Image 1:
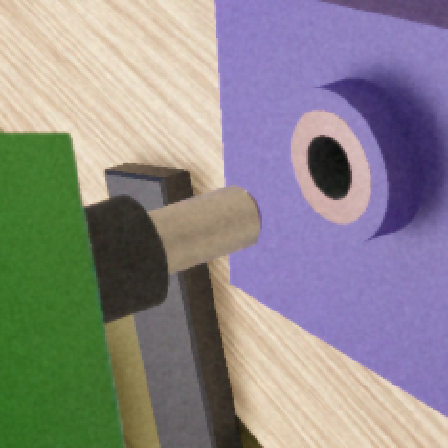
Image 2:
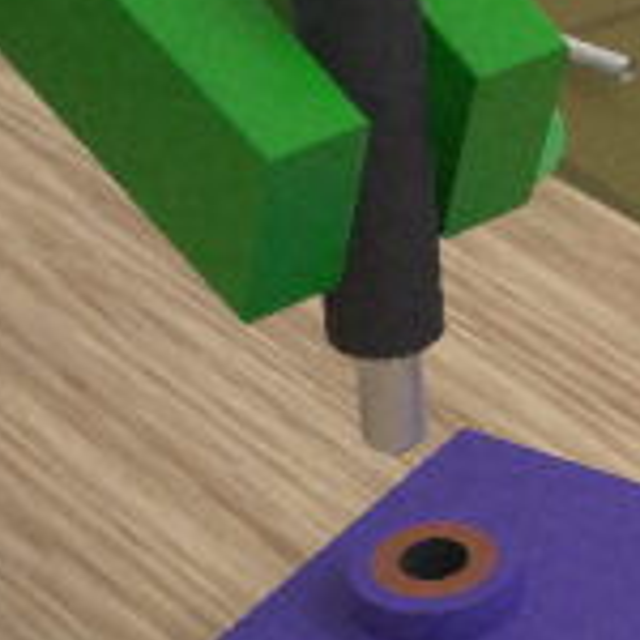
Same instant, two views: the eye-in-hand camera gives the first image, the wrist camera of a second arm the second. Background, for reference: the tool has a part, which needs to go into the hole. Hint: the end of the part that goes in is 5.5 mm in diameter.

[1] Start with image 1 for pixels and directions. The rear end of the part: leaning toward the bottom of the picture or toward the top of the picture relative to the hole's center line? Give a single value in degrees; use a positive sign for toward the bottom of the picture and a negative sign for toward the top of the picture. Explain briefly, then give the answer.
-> Tip at (248, 212)
10 mm back along its center line: (148, 246)
If it were straight, that would be at (148, 245)
The difference has a component of 1.3 px toward the bottom of the picture
At about 12.16 px/mm, that's 1.3 / 12.16 = 0.1 mm
Its rear end leans asin(0.1 / 10) = 1° that way, so its tip points toward the top of the picture
Answer: 1

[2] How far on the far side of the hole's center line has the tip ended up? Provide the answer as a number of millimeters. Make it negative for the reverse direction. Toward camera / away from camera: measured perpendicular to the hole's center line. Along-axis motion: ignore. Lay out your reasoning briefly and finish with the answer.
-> Image 1: tip at (248, 212), hole at (329, 167)
Image 2: tip at (395, 441), hole at (434, 559)
Let g be the gap along the axis, d the offset away from image 1's camera, and s the offset downward in image 1
s ≈ 1.7 mm
In image 1 it looks 7.5 mm out along the axis: 0.81 g + 0.59 d - 0.01 s = 7.5
In image 2 it looks -2.1 mm across the axis (right is positive): 0.98 d + 0.19 s = -2.1
Solving: g = 11.1 mm, d = -2.5 mm
Answer: -2.5

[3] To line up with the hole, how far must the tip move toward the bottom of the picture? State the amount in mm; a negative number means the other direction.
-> -1.7
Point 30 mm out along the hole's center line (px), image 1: (36, 259)
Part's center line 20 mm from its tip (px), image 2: (376, 232)
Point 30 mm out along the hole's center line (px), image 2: (400, 255)
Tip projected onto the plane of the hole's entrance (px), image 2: (408, 547)
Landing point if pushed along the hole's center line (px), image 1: (351, 179)
